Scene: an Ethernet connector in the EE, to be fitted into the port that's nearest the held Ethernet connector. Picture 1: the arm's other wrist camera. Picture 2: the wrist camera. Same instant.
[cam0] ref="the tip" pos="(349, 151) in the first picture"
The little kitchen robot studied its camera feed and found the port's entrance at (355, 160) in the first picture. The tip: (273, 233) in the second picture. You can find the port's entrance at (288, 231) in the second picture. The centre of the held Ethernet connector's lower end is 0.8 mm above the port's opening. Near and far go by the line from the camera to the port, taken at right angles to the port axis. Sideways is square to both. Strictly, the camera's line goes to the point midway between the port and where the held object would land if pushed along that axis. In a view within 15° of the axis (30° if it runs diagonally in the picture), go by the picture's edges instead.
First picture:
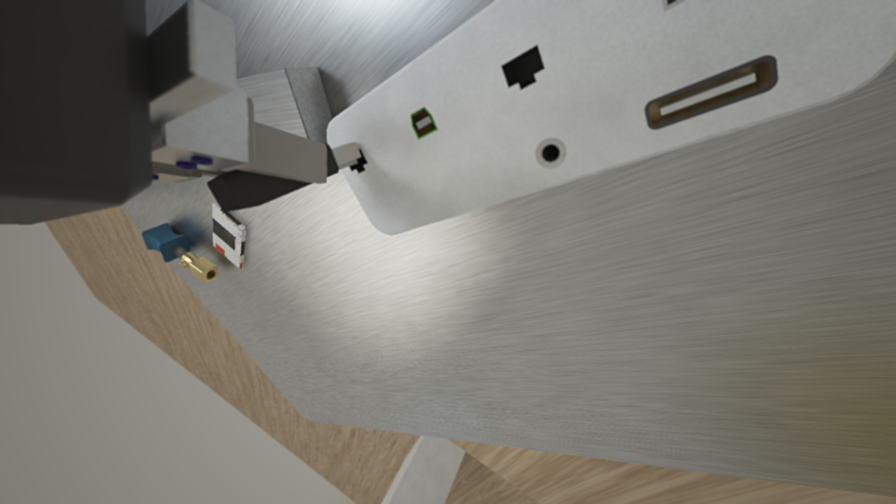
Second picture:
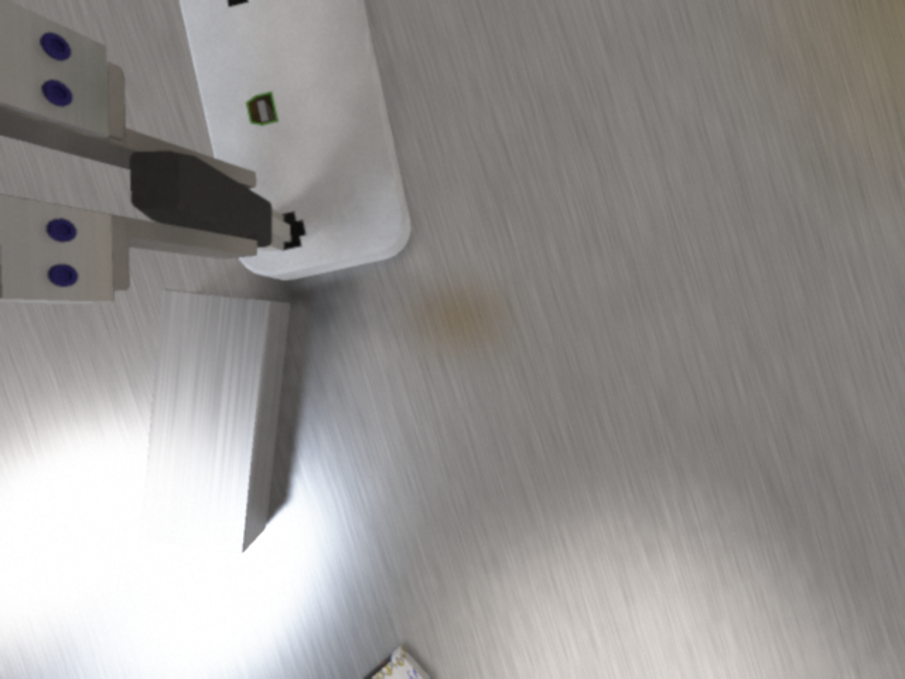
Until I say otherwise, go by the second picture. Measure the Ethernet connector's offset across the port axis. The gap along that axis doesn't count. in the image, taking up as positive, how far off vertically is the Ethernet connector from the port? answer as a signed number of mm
-2.8 mm

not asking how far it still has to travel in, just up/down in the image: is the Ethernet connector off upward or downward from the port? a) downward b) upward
a

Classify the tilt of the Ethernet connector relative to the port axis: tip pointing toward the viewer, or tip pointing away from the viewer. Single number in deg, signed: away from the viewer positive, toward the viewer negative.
0

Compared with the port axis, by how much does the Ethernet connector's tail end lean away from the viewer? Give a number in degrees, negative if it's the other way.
0

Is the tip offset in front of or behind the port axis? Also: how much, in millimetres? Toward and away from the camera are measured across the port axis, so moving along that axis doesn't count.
Behind, 3.6 mm

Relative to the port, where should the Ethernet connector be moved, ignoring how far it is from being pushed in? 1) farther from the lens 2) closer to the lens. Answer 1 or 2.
2

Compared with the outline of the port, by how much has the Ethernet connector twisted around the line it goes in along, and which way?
Clockwise, 12°.

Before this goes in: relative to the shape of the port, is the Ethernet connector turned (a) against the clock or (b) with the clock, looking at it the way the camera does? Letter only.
b
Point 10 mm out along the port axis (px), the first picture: (340, 166)
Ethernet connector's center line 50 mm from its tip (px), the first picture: (243, 188)
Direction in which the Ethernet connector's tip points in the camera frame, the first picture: [0.44, -0.49, 0.75]
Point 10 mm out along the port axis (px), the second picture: (275, 224)
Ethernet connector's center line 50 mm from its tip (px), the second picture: (176, 189)
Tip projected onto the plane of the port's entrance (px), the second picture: (274, 234)
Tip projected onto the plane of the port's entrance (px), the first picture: (350, 150)
